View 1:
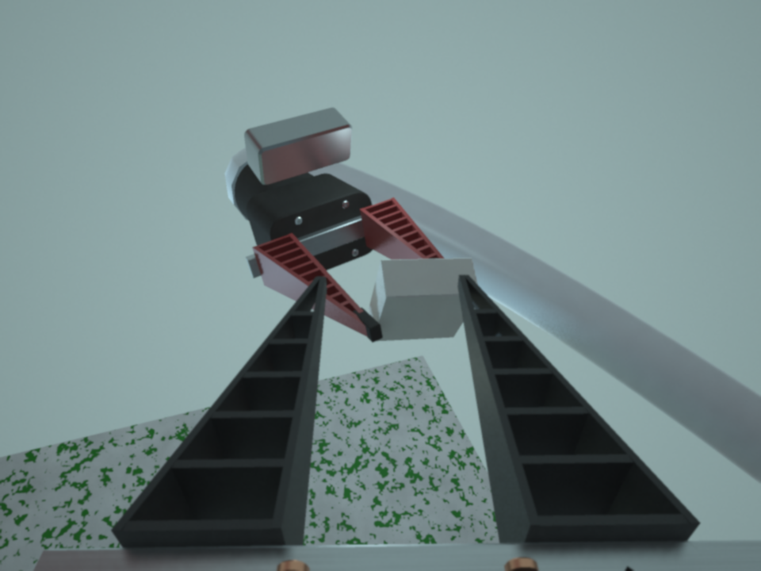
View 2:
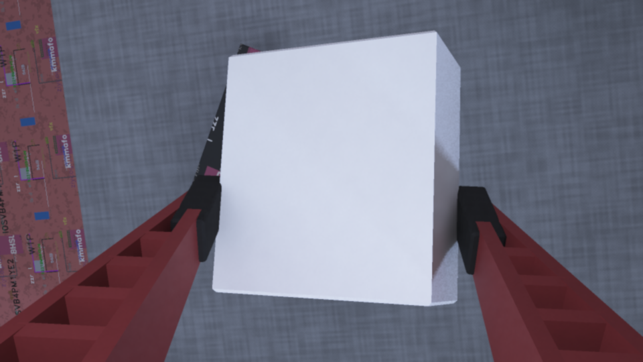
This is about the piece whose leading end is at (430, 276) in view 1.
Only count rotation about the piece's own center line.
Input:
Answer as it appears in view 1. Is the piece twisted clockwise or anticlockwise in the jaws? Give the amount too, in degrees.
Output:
clockwise, 23°
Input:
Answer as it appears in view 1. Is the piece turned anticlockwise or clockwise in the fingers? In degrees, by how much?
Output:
clockwise, 23°
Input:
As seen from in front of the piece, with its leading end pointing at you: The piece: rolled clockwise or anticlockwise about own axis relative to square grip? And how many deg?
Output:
clockwise, 23°
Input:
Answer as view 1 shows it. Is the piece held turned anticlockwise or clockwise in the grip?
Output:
clockwise
